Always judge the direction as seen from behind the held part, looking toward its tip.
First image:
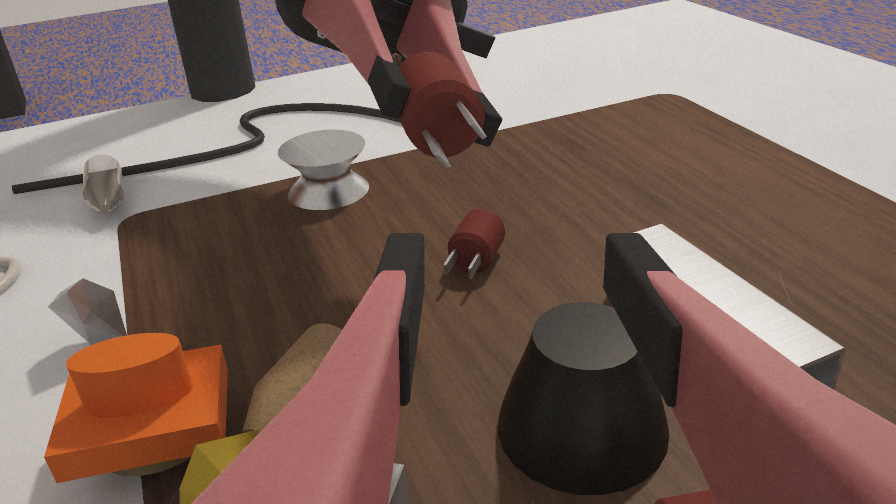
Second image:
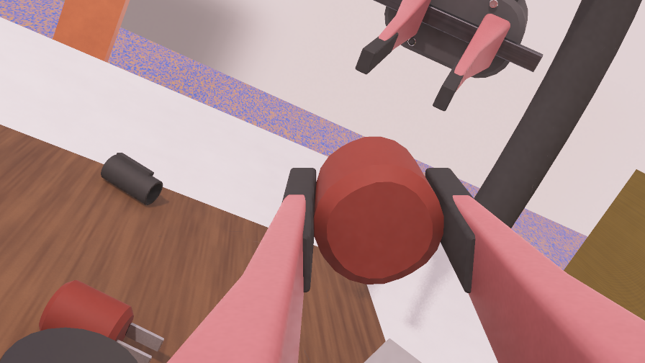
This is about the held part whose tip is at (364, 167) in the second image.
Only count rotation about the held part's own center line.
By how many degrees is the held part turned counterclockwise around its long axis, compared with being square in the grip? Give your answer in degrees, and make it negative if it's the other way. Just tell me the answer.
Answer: 28.8

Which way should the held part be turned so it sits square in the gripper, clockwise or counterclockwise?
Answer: Clockwise
